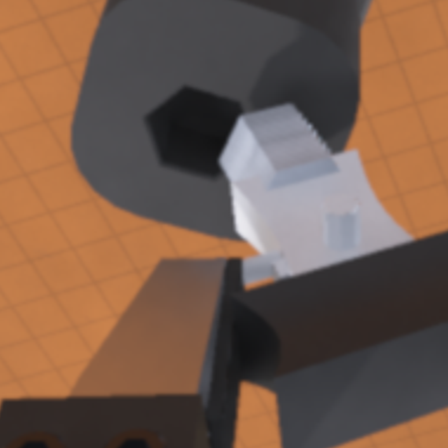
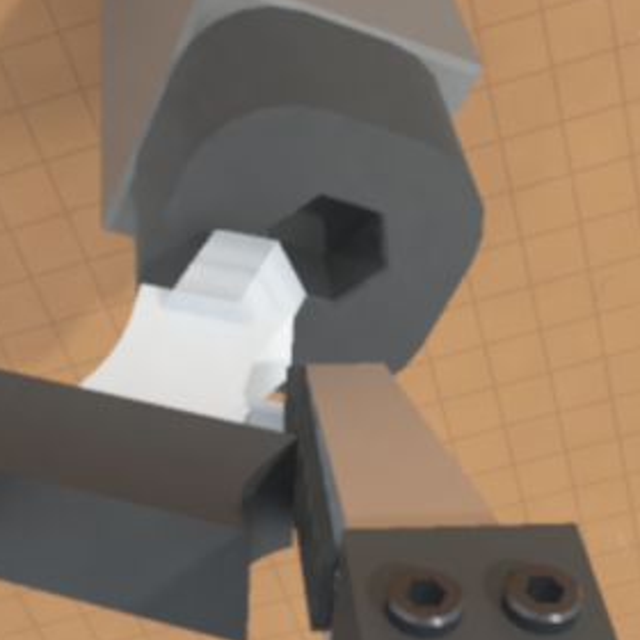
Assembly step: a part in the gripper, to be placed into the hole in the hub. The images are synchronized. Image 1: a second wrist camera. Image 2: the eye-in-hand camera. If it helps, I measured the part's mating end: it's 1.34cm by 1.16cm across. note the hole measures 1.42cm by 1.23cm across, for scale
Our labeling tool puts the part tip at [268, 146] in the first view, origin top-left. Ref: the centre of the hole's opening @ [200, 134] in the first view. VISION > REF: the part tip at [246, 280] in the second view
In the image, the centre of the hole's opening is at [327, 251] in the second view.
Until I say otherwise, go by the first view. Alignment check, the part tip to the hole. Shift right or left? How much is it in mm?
left, 9 mm
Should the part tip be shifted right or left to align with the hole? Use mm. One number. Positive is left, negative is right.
+9
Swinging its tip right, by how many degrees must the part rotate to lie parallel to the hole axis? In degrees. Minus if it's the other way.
+22.8
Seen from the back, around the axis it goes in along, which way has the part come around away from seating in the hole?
Counterclockwise
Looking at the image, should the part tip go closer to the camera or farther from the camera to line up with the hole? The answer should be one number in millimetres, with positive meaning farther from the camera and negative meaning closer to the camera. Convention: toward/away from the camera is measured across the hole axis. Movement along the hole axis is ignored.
+3
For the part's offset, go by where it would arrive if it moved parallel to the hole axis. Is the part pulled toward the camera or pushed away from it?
pulled
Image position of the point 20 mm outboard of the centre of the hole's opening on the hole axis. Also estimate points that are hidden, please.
[183, 226]
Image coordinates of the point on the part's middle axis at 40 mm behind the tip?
[398, 347]
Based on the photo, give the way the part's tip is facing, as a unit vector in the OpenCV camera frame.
[-0.44, -0.59, 0.67]
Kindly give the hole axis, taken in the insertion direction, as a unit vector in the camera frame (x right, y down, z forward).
[-0.06, -0.62, 0.78]
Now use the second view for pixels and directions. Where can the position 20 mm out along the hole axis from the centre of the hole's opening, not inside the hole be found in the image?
[351, 364]
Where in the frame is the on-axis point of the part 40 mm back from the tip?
[100, 512]
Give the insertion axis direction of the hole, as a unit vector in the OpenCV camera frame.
[-0.06, -0.62, 0.78]
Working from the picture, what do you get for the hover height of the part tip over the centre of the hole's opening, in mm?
4 mm
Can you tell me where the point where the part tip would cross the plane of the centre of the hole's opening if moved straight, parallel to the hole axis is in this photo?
[243, 258]
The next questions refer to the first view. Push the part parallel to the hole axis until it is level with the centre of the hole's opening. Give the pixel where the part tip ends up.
[270, 128]
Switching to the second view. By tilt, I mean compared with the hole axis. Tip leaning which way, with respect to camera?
Away from the camera.
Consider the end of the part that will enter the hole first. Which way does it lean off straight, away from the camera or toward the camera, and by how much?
Away from the camera, 6.8°
